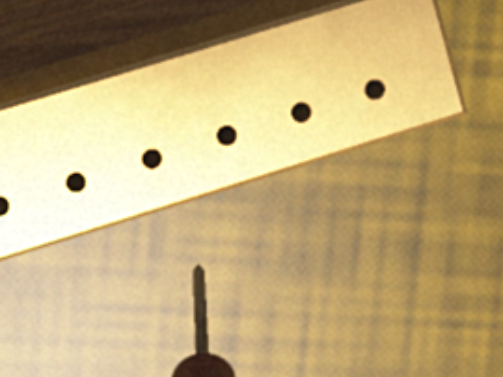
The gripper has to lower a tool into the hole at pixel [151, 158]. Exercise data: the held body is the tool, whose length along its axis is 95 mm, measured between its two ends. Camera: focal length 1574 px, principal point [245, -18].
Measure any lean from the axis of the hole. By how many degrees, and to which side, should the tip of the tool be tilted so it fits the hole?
5° to the left
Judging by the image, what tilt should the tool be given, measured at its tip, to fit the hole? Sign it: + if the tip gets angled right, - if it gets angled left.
-5°
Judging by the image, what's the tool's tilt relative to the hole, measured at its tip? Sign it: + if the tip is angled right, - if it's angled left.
5°
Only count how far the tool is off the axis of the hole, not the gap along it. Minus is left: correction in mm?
-5 mm
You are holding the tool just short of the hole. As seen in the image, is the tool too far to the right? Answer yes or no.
Yes
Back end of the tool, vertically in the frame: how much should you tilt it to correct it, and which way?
8°, up
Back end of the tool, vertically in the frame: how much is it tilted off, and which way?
8°, down
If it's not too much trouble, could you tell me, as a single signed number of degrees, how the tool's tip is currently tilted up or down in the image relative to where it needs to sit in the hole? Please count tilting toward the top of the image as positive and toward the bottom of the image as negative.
+8°
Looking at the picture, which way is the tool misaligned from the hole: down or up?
Down
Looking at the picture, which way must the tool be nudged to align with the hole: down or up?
Up
